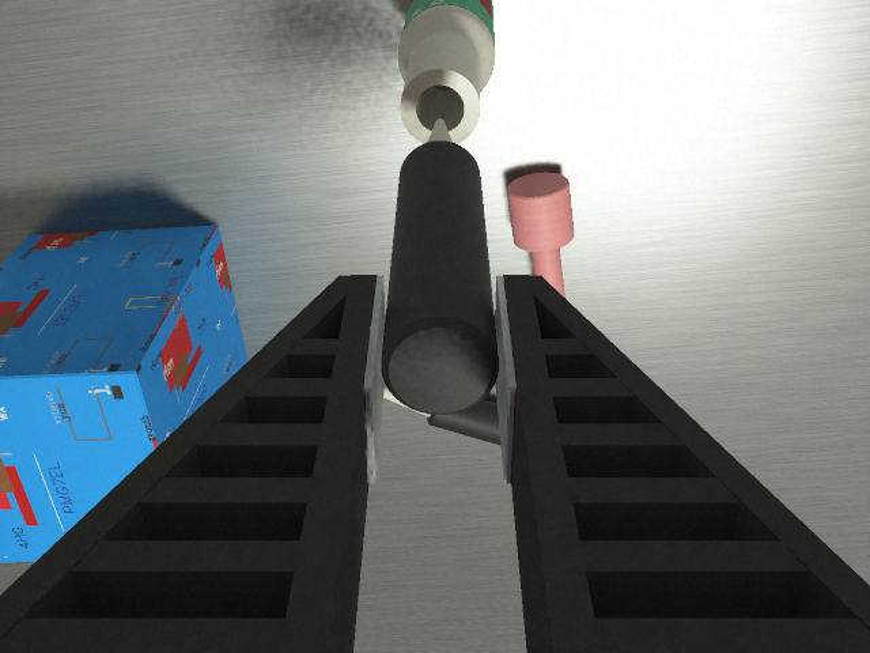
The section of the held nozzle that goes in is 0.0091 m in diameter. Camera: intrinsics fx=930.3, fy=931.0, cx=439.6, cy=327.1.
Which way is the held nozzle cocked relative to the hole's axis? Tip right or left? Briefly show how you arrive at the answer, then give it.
Tip at [440, 122]
50 mm back along its center line: [440, 226]
If it were straight, that would be at [428, 226]
The difference has a component of 11.9 px right
At about 6.21 px/mm, that's 11.9 / 6.21 = 1.9 mm
Its rear end leans asin(1.9 / 50) = 2° that way, so its tip points left
Answer: Left
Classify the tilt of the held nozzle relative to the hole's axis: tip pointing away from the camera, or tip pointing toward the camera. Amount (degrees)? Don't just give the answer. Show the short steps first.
Tip at [440, 122]
50 mm back along its center line: [440, 226]
If it were straight, that would be at [428, 226]
The difference has a component of 1.8 px toward the camera
At about 5.65 px/mm, that's 1.8 / 5.65 = 0.3 mm
Its rear end leans asin(0.3 / 50) = 0° that way
Answer: 0°
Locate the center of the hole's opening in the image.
[440, 109]
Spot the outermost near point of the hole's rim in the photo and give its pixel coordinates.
[442, 85]
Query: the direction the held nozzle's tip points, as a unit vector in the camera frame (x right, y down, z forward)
[0.00, -0.52, 0.85]
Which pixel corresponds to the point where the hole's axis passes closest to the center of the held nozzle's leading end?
[438, 119]
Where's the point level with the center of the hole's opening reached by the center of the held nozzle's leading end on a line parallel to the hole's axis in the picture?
[441, 112]
